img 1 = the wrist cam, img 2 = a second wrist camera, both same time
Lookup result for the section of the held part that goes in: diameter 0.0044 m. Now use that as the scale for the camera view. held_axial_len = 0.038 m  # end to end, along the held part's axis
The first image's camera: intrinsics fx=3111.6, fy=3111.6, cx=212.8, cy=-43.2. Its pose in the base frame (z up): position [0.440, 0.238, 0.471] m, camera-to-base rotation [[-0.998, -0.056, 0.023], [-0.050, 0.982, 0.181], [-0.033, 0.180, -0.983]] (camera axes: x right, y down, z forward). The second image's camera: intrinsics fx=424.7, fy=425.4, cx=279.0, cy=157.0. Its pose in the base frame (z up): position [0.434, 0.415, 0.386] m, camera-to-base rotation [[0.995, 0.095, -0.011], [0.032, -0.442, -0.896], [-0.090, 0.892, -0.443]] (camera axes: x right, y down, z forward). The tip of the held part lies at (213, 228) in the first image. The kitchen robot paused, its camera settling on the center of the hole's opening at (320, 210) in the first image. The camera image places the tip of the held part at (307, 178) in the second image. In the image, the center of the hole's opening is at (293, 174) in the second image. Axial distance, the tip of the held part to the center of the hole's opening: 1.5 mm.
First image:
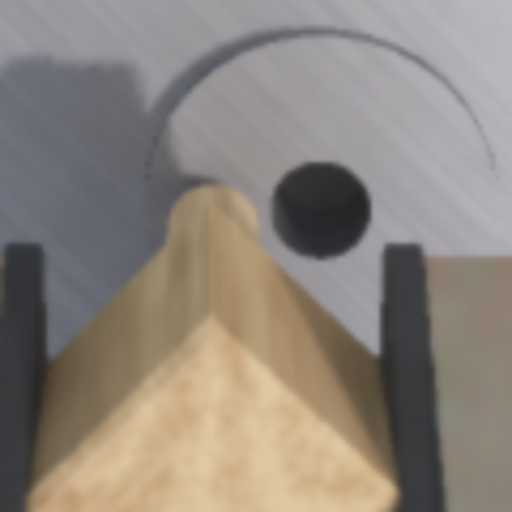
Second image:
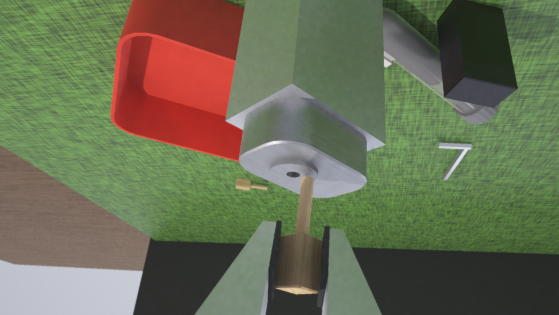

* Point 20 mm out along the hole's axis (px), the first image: (321, 333)
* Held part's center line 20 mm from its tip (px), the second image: (302, 234)
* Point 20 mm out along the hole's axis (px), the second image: (288, 229)
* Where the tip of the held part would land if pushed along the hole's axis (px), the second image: (308, 175)
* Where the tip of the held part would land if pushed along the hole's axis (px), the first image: (214, 220)

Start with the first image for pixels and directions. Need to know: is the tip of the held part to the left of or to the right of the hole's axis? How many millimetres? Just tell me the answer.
5.1 mm left

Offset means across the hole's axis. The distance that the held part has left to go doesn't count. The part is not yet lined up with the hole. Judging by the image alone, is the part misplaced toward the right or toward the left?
Toward the left

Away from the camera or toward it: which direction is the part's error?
Away from the camera.

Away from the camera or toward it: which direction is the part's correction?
Toward the camera.

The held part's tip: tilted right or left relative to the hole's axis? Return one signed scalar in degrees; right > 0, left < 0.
-2

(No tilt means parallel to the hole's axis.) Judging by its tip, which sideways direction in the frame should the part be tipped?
Right
